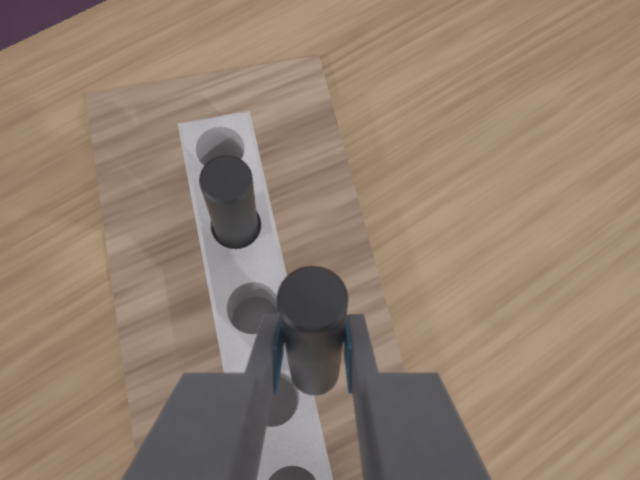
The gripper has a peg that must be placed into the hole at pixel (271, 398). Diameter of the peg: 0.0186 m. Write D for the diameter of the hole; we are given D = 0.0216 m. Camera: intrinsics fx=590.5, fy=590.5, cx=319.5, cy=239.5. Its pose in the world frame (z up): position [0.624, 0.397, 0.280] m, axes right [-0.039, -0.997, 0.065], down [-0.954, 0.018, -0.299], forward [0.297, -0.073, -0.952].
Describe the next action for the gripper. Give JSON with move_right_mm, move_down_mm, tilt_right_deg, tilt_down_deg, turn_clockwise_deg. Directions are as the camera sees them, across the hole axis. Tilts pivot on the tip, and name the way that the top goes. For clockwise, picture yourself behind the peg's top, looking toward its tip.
{"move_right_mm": -16.1, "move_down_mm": 9.2, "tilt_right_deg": 4, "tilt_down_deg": 8, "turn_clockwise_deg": 0}

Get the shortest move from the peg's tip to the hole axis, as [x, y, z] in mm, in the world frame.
[-8.6, 16.5, 0.0]

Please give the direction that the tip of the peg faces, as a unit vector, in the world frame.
[-0.15, -0.06, -0.99]

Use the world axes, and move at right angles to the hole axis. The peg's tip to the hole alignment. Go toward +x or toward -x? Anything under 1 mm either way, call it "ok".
-x

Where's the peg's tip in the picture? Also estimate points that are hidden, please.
[314, 371]

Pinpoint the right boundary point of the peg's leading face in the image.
[336, 371]

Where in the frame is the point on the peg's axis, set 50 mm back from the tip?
[313, 331]

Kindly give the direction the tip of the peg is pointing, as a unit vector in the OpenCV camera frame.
[0.00, 0.44, 0.90]

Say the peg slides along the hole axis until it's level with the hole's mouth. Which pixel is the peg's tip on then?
[313, 374]

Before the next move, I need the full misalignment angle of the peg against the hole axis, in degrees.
9°
